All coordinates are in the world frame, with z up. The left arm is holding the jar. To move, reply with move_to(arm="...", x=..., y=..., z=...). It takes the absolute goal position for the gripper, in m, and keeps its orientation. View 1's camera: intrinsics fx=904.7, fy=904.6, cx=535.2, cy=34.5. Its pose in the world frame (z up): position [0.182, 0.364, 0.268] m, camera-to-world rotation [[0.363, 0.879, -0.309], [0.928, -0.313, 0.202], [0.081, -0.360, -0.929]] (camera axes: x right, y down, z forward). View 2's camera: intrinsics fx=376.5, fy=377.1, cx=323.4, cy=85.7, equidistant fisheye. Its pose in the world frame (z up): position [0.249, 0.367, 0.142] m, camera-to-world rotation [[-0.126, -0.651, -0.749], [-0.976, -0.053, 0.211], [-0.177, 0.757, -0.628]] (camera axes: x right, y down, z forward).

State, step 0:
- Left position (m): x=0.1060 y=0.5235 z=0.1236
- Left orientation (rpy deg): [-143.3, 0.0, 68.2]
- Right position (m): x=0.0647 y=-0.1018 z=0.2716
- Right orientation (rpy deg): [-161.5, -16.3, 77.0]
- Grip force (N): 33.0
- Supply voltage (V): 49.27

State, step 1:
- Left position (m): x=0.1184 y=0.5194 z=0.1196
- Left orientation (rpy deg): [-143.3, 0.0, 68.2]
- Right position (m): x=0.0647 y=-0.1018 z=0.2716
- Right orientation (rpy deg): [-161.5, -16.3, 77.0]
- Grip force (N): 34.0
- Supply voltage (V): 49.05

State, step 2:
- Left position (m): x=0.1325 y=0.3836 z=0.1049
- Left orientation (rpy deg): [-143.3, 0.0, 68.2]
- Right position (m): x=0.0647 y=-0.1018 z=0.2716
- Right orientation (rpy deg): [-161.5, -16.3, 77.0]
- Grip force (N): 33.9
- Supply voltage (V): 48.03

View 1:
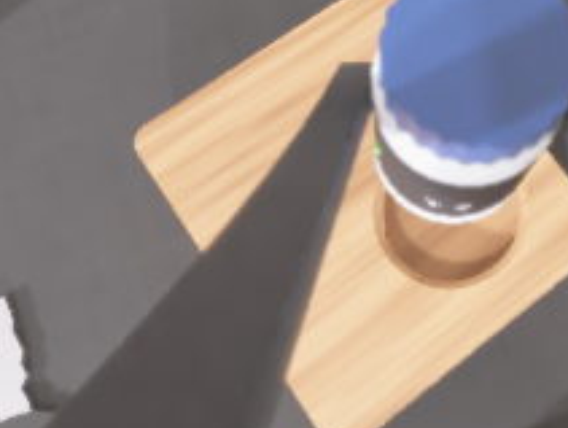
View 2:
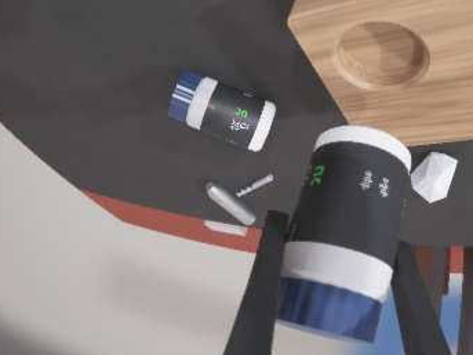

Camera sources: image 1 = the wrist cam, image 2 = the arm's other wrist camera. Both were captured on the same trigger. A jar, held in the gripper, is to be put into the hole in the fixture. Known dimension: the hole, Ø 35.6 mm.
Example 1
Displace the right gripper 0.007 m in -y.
move_to(arm="right", x=0.0647, y=-0.1088, z=0.2716)
